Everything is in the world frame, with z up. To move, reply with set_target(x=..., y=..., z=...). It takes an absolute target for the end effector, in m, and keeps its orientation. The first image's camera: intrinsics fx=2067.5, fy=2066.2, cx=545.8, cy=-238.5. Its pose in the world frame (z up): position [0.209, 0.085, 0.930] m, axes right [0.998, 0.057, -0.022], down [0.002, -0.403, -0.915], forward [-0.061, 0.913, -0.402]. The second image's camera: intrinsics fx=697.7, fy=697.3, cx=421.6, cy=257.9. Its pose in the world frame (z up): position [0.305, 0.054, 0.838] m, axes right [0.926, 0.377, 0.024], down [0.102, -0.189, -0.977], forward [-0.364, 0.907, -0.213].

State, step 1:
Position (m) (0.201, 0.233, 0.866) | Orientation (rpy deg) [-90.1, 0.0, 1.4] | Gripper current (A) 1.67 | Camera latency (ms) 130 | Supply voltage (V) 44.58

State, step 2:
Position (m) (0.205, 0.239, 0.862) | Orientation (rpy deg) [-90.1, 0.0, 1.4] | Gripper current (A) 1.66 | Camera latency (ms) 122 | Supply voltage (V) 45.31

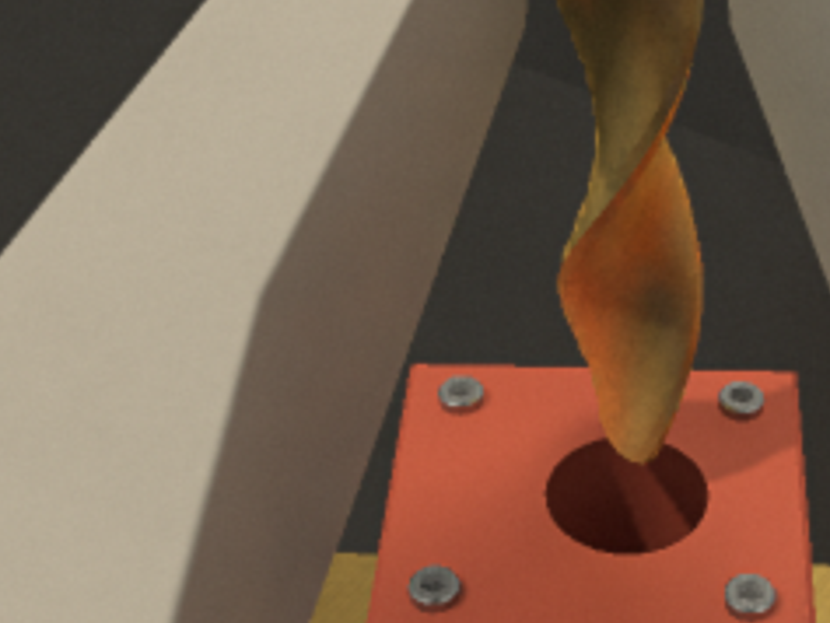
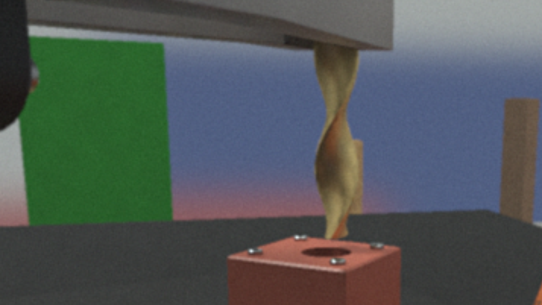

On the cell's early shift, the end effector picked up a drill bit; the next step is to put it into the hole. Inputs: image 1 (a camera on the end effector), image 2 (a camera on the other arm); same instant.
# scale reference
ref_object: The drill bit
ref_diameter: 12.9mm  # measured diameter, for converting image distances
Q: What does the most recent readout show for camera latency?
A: 122 ms
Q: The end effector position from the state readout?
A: (0.205, 0.239, 0.862)
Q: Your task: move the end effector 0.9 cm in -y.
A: set_target(x=0.205, y=0.230, z=0.862)
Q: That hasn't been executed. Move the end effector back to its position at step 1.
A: set_target(x=0.201, y=0.233, z=0.866)
